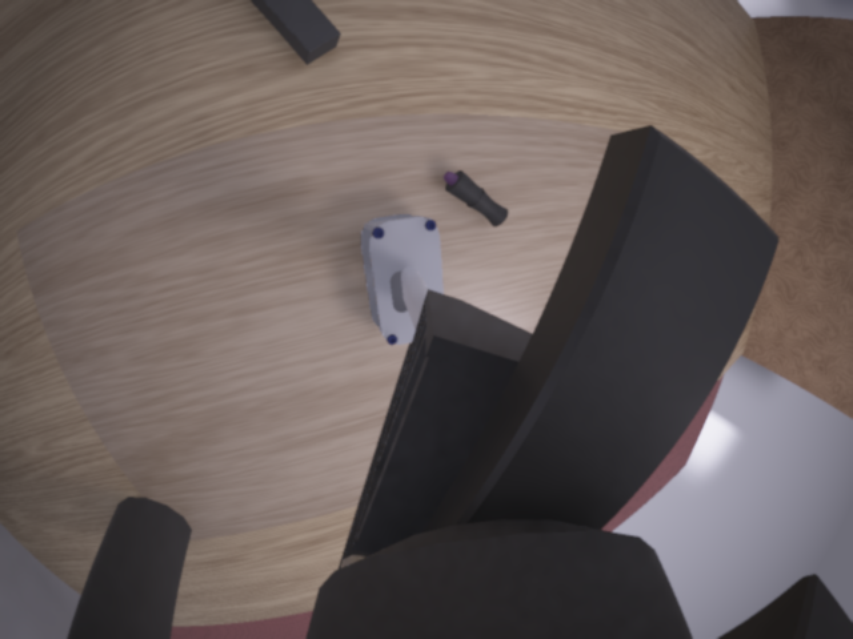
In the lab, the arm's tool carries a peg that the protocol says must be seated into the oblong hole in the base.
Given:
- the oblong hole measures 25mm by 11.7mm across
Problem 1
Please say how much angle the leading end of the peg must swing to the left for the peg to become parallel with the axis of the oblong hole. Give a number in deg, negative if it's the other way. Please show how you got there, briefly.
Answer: Leading end at (410, 285)
30 mm back along its center line: (420, 306)
If it were straight, that would be at (431, 301)
The difference has a component of 10.5 px to the left
At about 1.94 px/mm, that's 10.5 / 1.94 = 5.4 mm
Its back end leans asin(5.4 / 30) = 10° that way, so its leading end points to the right
Answer: 10
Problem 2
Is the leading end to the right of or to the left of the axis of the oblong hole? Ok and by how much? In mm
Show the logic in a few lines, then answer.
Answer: Leading end at (410, 285), oblong hole at (401, 292)
Gap along the axis ≈ 1.1 mm
Pushed straight in, it lands at (409, 285)
Its miss has a component of 8.8 px to the right
Scale that way ≈ 1.69 px/mm
Offset = 8.8 / 1.69 = 5.2 mm
Answer: 5.2 mm right
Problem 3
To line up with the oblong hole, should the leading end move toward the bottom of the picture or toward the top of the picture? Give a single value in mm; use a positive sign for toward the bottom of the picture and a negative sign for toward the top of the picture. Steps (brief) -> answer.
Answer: Leading end at (410, 285), oblong hole at (401, 292)
Gap along the axis ≈ 1.1 mm
Pushed straight in, it lands at (409, 285)
Its miss has a component of 6.3 px toward the top of the picture
Scale that way ≈ 1.69 px/mm
Offset = 6.3 / 1.69 = 3.7 mm
Answer: 3.7
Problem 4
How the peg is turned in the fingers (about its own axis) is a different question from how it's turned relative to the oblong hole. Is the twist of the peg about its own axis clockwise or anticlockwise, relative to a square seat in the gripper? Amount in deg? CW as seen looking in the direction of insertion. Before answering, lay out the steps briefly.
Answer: Across its leading end, its midline runs from (403, 286) to (417, 284)
Square in the fingers, that would run from (403, 283) to (417, 287)
So it's rolled about 23° anticlockwise
Answer: 23° anticlockwise
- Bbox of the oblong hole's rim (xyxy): [390, 271, 412, 312]
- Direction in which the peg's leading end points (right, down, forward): [-0.20, -0.42, 0.88]
